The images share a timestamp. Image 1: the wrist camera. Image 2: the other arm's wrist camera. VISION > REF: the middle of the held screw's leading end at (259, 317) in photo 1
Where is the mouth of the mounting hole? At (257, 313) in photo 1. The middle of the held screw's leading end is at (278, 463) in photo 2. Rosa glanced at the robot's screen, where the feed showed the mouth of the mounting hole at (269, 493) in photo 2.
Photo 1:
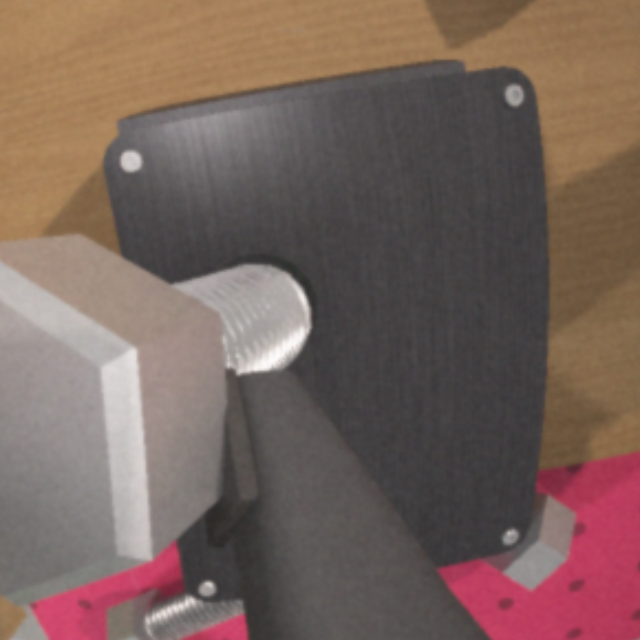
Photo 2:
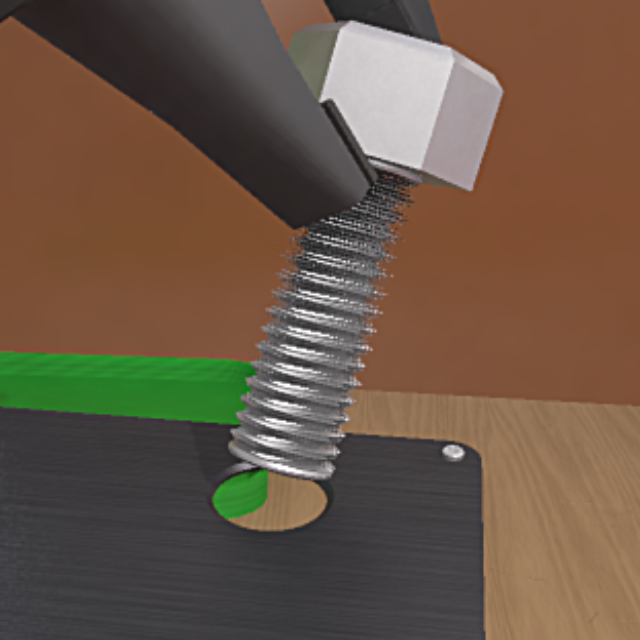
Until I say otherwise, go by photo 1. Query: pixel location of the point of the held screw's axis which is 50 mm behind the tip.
(114, 387)
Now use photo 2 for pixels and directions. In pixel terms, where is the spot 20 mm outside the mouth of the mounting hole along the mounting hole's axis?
(270, 397)
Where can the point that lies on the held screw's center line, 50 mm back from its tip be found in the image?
(360, 185)
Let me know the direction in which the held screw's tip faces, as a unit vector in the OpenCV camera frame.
[-0.27, 0.94, 0.23]
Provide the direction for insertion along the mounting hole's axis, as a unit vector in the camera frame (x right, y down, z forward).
[0.01, 0.83, 0.56]
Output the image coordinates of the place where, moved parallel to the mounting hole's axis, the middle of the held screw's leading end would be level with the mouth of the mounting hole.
(278, 495)
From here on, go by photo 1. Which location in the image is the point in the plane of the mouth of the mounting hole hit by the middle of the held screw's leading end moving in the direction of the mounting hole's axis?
(257, 305)
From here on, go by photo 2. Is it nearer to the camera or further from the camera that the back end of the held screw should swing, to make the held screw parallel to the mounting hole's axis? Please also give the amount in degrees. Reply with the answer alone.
nearer, 21°
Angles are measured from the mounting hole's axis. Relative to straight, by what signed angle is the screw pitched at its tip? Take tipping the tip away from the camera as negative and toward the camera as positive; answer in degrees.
+21°
